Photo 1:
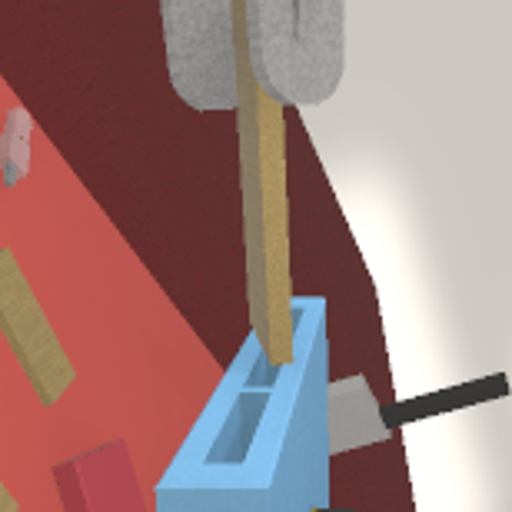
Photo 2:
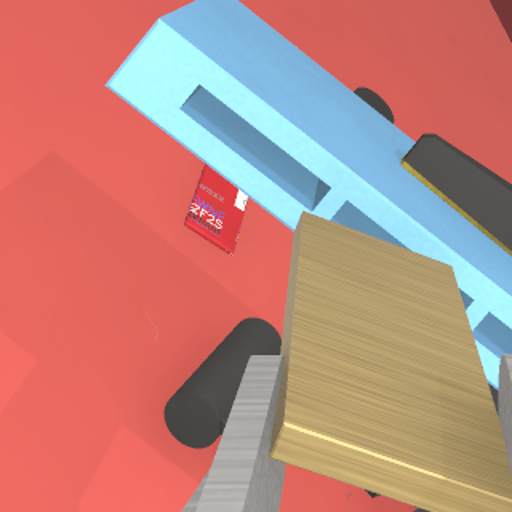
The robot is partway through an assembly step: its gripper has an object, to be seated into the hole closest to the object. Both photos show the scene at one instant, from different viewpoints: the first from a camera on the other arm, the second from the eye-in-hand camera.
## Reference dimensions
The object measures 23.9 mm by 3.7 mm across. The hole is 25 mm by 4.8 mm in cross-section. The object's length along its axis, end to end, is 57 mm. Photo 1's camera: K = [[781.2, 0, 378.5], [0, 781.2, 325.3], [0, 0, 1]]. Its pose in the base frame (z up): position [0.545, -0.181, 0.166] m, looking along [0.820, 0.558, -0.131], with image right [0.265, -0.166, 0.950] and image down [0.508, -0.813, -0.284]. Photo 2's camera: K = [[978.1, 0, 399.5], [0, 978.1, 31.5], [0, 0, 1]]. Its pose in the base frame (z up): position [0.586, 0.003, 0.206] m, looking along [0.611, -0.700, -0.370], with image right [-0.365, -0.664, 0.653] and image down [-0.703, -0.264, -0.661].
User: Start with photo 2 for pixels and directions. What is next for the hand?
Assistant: Swing the object's tail end 2° to the left and 2° nearer to the camera, pivoting on its tip. Twist it 17° clockwise, as seen from its tail end. Move the object 4 mm to the right and 3 mm further from the camera. Then slide it straight in.
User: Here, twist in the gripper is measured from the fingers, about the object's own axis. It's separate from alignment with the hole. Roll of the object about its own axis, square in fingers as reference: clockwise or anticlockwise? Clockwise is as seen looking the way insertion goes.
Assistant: Clockwise
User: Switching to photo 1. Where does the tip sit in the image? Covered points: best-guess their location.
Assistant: (270, 342)
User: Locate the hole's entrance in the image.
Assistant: (269, 362)
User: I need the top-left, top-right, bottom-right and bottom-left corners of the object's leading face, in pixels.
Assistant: (249, 323), (269, 321), (293, 364), (270, 366)
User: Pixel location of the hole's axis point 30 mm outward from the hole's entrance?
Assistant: (262, 182)
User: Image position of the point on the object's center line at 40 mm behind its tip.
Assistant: (257, 103)
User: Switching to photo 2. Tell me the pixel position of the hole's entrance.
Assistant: (401, 262)
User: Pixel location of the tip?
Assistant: (373, 248)
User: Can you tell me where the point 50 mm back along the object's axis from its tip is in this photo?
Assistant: (394, 440)
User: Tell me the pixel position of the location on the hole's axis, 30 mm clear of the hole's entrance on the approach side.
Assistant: (408, 349)
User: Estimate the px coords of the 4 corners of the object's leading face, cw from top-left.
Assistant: (302, 210), (451, 265), (442, 286), (293, 232)
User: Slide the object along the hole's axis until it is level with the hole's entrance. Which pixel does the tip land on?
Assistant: (373, 244)
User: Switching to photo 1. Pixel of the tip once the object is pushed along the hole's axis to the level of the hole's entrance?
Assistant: (270, 353)
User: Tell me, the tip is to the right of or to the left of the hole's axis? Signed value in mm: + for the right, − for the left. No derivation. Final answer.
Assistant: 0
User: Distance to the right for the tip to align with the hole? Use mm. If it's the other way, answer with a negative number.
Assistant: 0
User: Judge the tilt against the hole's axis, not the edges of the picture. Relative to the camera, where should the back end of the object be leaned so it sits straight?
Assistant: Away from the camera
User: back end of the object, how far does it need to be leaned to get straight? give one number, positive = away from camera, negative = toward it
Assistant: +3°
